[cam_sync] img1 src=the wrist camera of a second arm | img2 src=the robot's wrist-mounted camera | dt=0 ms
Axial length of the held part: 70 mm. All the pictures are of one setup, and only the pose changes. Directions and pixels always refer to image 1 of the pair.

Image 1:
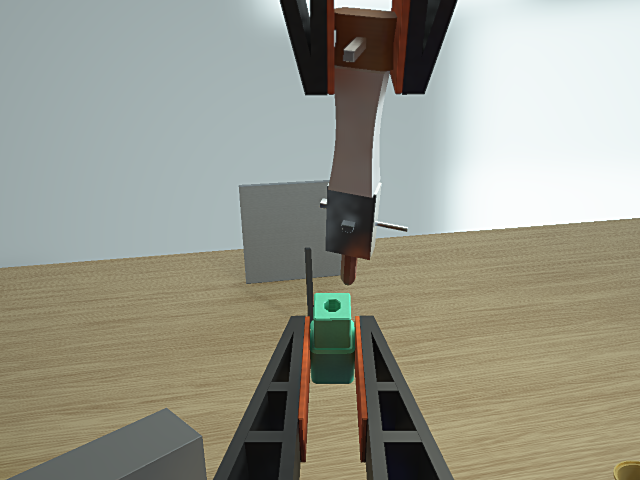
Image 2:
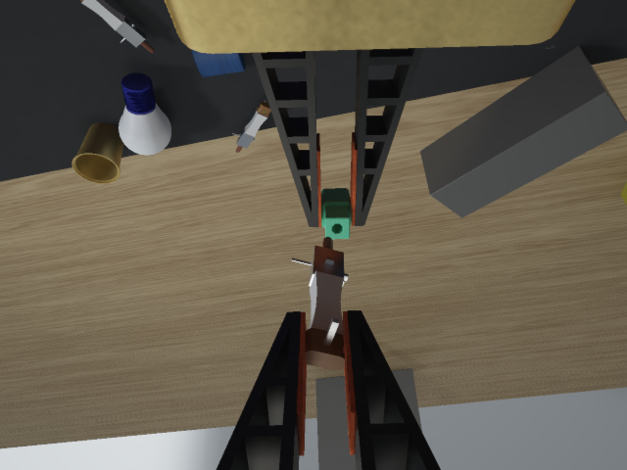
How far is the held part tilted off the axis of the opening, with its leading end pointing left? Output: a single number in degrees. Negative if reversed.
2
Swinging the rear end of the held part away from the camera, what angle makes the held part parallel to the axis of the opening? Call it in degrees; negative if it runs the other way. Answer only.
-2
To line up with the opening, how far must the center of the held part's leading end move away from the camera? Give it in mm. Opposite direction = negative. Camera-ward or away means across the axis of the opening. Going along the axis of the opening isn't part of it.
0
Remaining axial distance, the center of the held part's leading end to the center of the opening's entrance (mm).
10 mm

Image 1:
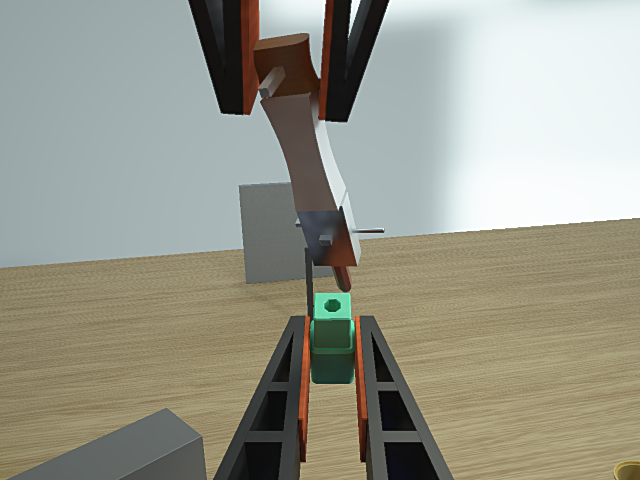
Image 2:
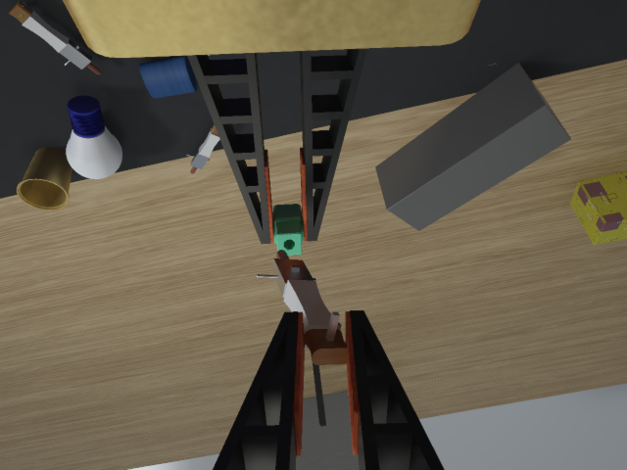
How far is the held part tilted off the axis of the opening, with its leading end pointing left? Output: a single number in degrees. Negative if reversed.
-12
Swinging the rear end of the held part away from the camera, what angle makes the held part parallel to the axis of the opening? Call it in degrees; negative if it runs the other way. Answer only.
1
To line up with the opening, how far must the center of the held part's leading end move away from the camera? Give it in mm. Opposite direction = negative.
0
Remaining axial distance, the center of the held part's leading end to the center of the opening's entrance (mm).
7 mm

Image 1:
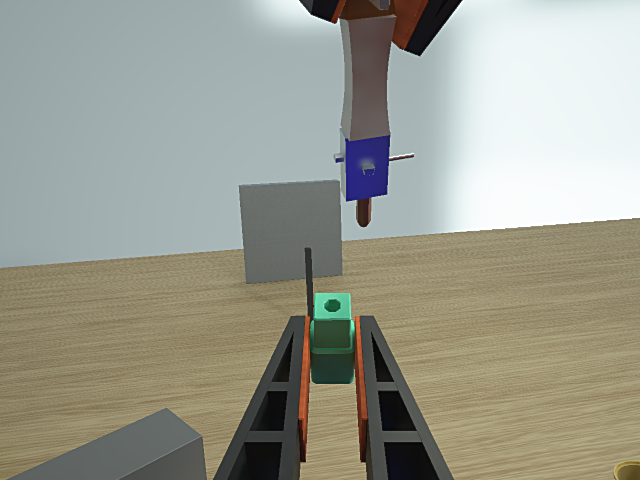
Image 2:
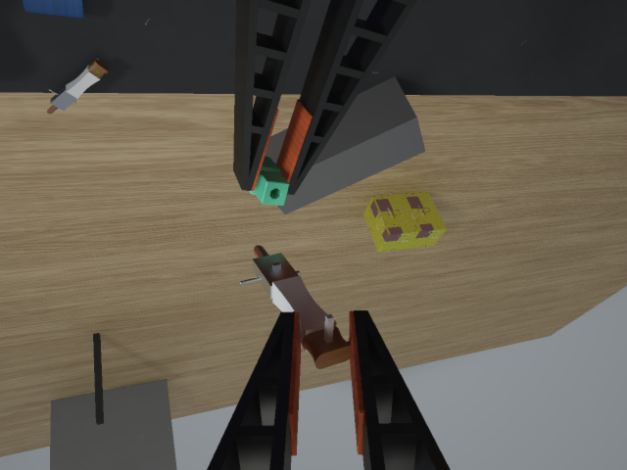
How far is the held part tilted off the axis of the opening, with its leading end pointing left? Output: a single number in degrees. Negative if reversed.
-2
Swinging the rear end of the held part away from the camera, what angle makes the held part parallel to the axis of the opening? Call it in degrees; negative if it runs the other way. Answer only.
2
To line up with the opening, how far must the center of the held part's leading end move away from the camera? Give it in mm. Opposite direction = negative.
-19
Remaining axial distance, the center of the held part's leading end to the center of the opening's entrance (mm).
16 mm
